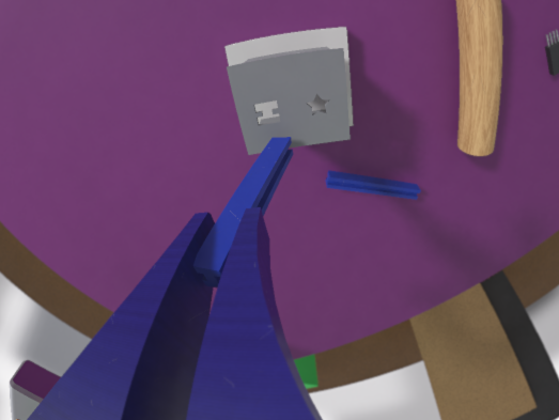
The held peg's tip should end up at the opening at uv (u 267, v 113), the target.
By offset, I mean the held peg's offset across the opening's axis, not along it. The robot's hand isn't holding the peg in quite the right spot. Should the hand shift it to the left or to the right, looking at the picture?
It should shift it to the left.

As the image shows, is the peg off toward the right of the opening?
Yes

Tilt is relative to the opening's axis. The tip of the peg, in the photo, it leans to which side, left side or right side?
right

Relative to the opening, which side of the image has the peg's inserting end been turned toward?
Right

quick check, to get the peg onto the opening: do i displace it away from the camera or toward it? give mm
toward the camera, 14.9 mm

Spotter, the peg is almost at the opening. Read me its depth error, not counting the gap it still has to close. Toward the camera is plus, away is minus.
-14.9 mm

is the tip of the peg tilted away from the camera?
no
